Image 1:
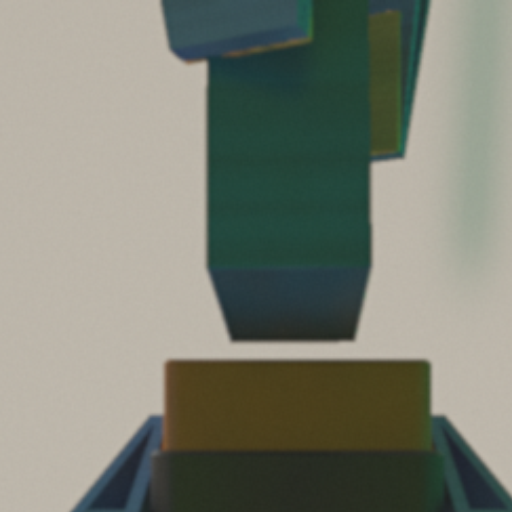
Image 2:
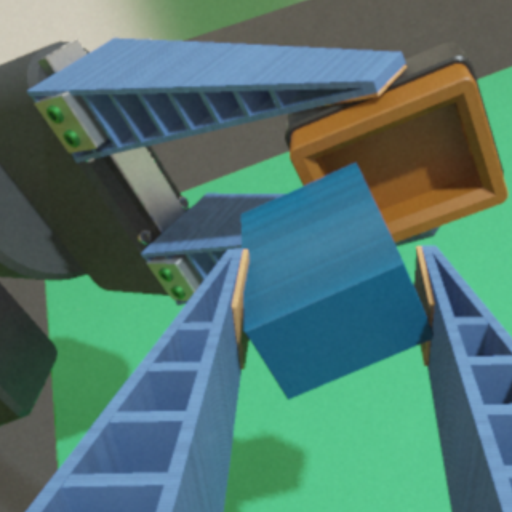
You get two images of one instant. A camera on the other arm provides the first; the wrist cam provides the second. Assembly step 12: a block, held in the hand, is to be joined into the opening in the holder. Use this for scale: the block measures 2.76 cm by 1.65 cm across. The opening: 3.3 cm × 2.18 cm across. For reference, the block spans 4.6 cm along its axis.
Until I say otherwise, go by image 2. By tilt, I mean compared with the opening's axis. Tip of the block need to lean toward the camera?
Yes

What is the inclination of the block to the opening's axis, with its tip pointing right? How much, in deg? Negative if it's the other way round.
-8

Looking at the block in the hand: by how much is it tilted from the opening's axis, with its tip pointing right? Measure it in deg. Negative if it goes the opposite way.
-8

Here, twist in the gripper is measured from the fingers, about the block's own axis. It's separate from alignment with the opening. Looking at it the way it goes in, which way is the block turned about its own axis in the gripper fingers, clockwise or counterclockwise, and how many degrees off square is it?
22° counterclockwise

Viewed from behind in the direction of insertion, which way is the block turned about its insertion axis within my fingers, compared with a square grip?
Anticlockwise

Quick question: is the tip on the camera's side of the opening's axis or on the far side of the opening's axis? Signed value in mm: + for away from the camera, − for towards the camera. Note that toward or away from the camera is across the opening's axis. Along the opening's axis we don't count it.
6

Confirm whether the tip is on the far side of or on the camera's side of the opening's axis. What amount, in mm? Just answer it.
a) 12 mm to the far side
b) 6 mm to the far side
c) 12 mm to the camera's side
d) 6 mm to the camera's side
b

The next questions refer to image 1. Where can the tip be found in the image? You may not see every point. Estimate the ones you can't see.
(291, 311)

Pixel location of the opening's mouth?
(297, 374)

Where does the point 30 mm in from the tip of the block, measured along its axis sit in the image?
(289, 65)

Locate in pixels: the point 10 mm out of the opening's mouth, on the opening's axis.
(297, 303)

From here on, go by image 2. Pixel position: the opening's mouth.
(401, 177)

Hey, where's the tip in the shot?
(313, 219)

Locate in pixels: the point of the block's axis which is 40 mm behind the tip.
(338, 316)

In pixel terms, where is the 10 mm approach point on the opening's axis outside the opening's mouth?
(406, 197)

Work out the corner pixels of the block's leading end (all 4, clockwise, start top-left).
(240, 213), (355, 162), (382, 224), (273, 272)

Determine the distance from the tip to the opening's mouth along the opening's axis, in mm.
5 mm

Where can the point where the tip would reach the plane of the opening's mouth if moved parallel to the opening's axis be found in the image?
(313, 208)

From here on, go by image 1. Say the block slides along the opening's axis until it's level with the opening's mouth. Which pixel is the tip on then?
(291, 358)

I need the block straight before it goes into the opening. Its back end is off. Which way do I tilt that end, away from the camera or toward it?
Toward the camera.

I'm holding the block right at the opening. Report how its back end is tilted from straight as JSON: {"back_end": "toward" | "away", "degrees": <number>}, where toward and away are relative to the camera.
{"back_end": "away", "degrees": 8}
